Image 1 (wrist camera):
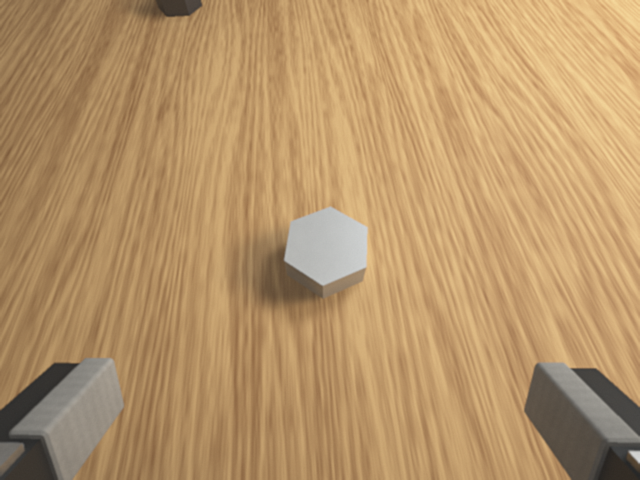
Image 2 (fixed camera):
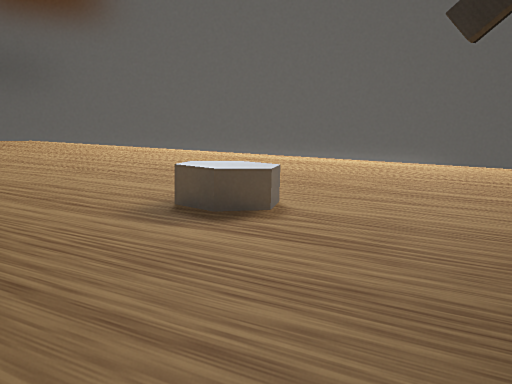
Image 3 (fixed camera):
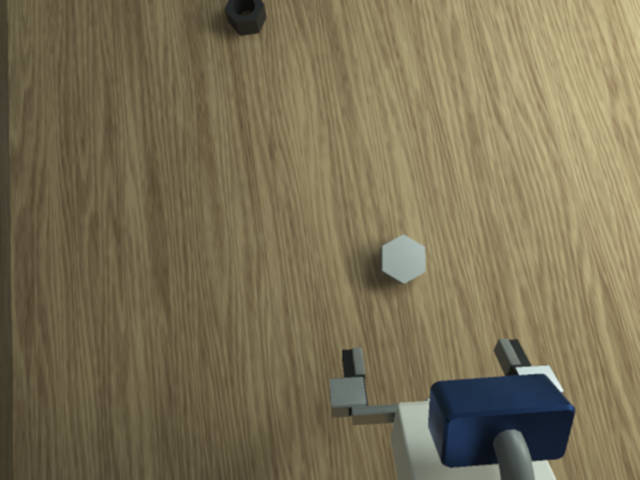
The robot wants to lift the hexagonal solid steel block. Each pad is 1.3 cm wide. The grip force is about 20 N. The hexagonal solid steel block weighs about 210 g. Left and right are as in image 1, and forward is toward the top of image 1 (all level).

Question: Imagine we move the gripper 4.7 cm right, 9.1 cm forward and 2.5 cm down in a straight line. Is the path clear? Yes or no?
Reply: Yes
